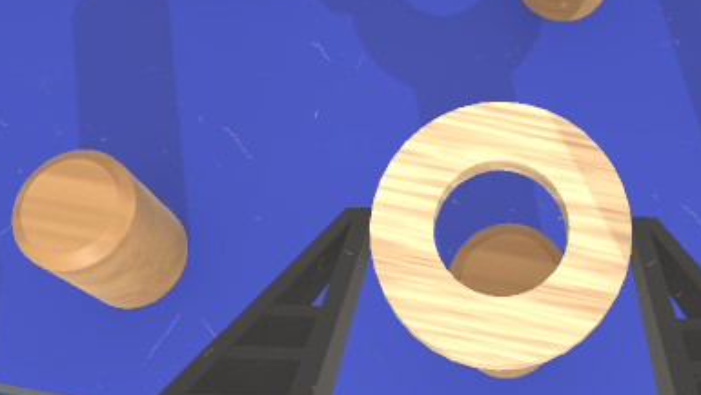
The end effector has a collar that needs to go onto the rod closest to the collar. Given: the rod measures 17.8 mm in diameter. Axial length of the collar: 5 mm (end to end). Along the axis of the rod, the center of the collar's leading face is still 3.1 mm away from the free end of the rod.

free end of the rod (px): (509, 283)
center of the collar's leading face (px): (500, 235)
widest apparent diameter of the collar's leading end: 256 px
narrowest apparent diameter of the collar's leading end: 253 px
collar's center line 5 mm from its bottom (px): (501, 226)
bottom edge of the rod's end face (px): (509, 334)
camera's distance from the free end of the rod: 16.1 cm
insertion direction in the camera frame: [-0.01, 0.46, 0.89]
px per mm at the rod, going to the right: 7.1
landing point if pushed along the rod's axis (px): (500, 240)
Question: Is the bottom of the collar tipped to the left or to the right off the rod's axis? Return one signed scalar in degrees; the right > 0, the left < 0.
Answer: -1
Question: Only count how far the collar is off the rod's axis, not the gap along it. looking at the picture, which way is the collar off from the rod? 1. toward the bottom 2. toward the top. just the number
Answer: 2
